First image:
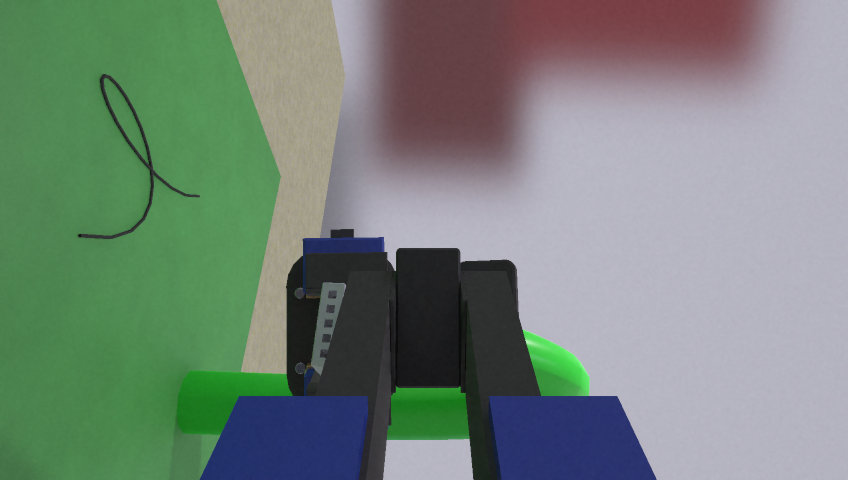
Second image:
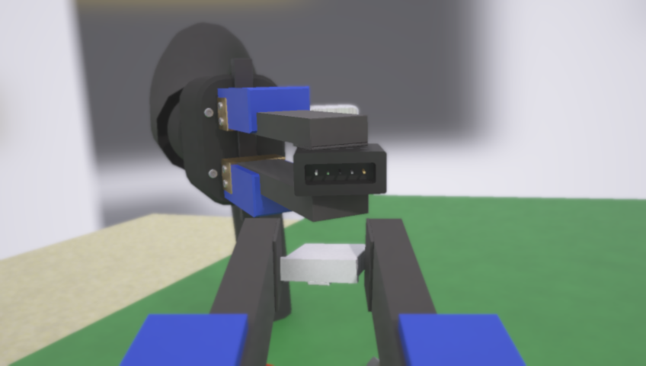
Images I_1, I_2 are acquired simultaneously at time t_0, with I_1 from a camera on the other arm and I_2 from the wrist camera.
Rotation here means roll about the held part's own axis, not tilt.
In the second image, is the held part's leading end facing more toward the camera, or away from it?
away
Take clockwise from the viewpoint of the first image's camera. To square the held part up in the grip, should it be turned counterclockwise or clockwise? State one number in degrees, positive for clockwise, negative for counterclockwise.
-4
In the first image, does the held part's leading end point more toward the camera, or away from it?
toward
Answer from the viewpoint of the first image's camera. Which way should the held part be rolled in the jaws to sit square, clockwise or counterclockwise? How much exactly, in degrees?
4 deg counterclockwise
